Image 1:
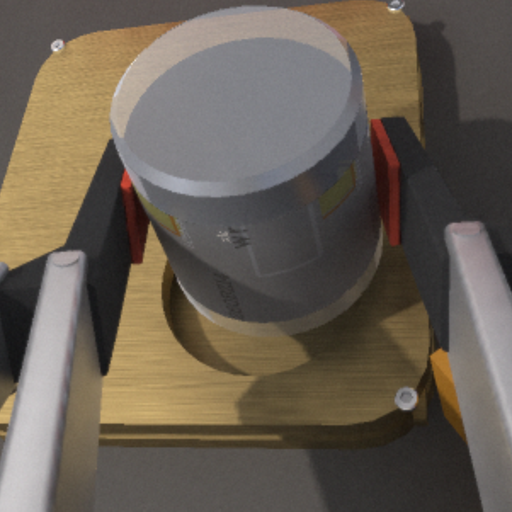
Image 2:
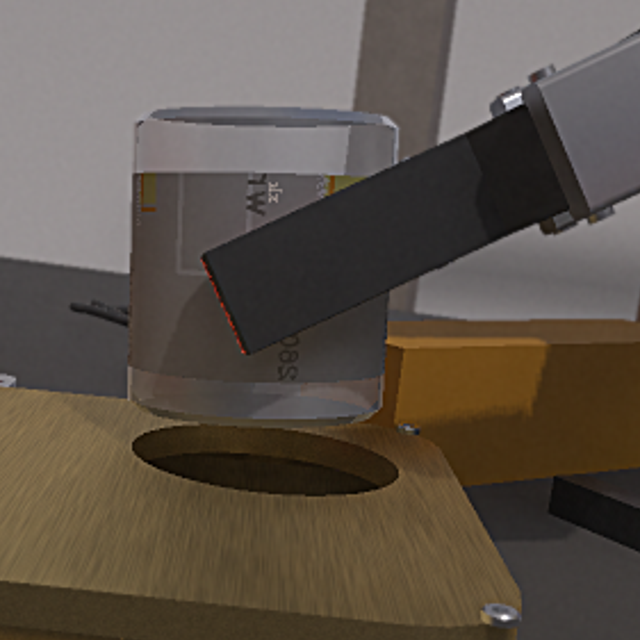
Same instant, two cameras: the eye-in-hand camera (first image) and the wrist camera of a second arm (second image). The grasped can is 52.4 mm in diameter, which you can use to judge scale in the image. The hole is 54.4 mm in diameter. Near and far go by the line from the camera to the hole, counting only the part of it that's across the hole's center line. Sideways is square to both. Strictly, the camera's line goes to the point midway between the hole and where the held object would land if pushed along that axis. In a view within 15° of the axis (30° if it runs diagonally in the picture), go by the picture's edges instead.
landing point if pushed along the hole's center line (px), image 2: (249,447)
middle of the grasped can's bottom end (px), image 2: (253,408)
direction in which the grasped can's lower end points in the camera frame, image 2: [-0.03, 0.98, 0.19]
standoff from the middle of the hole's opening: 8 mm
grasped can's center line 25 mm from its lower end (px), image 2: (258,286)
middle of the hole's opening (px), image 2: (264,456)
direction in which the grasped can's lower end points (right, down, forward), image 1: [0.19, 0.67, 0.72]
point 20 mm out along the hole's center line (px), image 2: (275,359)
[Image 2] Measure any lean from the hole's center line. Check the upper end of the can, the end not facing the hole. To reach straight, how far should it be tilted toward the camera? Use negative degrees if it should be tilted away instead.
3.7°
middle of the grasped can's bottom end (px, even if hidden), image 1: (277,244)
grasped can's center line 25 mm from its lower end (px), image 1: (260,184)
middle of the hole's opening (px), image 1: (261,272)
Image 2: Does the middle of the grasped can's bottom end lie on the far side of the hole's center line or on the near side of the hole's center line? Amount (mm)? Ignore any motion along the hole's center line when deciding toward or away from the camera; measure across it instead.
6 mm to the far side
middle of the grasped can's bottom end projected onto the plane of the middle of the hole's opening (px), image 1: (285,260)
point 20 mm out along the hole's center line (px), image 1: (241,233)
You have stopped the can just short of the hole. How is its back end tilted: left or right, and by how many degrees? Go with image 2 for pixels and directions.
Left, 3.7°
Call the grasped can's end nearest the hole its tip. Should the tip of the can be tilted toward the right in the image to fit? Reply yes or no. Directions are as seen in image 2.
no
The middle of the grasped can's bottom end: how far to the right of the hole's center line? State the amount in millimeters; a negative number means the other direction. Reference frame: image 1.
7
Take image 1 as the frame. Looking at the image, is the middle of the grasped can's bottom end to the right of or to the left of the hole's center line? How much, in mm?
7 mm right
